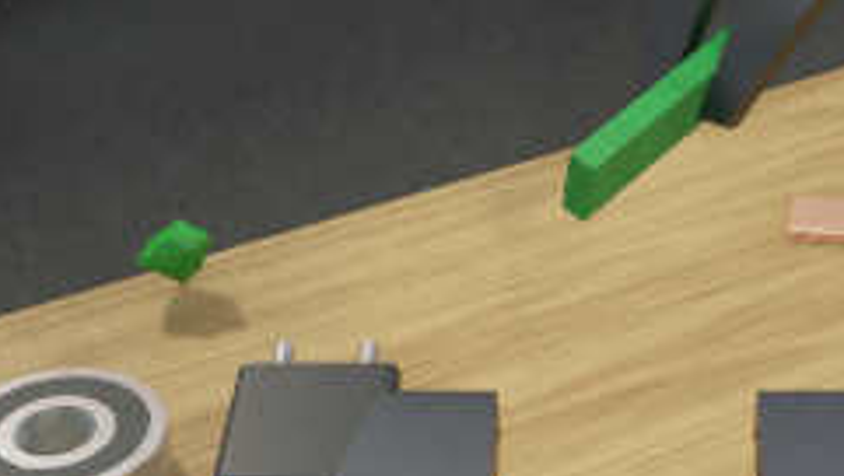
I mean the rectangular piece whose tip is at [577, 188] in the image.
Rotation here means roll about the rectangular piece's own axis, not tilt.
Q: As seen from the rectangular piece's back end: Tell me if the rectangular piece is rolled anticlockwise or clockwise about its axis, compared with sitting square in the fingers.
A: anticlockwise

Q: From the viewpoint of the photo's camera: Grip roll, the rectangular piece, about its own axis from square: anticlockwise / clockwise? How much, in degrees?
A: 17.6° clockwise

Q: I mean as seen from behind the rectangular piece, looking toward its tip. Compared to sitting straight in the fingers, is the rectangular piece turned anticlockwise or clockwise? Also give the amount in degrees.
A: 17.6° anticlockwise

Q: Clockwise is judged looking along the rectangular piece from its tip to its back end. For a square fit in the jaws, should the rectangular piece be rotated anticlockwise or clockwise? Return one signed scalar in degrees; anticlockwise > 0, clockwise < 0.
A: +17.6
